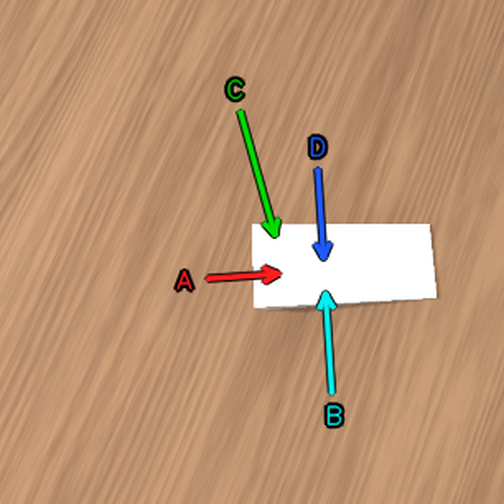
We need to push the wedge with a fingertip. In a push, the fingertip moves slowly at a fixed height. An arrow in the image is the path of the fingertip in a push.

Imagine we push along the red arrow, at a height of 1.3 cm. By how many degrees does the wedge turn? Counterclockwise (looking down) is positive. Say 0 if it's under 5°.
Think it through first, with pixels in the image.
The push goes from (208, 278) to (277, 273).
In the image, it goes mostly right.
The center of mass is at (324, 265).
The push's line passes through the center of mass.
Pushing right, through the center of mass, slides it with almost no turn.
Answer: 0
